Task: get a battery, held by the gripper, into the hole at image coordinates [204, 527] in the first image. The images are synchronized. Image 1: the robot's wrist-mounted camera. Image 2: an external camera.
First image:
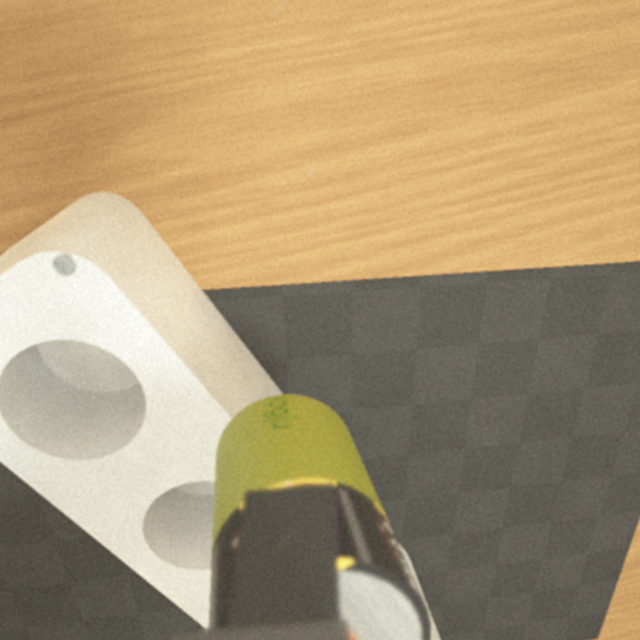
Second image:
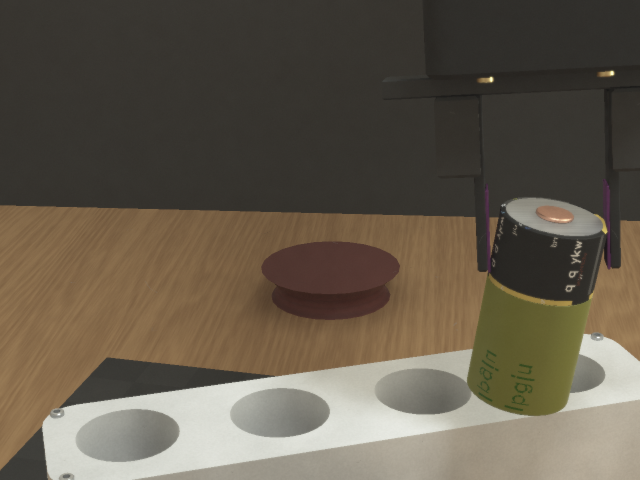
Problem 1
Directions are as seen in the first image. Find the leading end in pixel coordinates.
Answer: [285, 457]
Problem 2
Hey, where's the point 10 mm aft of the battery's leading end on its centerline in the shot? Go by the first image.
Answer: [289, 478]
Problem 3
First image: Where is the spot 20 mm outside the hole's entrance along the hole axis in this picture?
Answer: [202, 580]
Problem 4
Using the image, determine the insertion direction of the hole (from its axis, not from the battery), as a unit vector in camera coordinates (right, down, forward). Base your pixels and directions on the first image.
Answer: [-0.16, -0.50, 0.85]
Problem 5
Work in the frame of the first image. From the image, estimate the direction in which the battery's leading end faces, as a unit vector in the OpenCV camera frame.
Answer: [-0.15, -0.38, 0.91]
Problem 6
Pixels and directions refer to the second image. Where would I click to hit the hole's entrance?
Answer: [422, 390]
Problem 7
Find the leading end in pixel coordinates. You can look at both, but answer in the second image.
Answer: [516, 389]
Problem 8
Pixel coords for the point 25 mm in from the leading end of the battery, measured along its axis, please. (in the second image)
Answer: [531, 321]
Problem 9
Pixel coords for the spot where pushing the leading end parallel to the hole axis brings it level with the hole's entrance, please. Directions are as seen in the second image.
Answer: [514, 435]
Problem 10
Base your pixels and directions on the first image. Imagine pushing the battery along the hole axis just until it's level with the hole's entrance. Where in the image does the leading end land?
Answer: [279, 419]
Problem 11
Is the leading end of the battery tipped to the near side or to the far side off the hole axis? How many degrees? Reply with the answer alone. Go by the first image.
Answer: Far side, 8 deg
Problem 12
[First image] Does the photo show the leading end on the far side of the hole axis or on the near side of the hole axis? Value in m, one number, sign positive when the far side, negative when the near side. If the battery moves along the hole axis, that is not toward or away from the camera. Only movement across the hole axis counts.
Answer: -0.036
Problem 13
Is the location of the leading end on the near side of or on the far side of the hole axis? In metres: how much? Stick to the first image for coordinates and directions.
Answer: Near side, 0.036 m
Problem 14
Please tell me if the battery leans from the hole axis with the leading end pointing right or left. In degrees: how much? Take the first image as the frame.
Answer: 0 deg
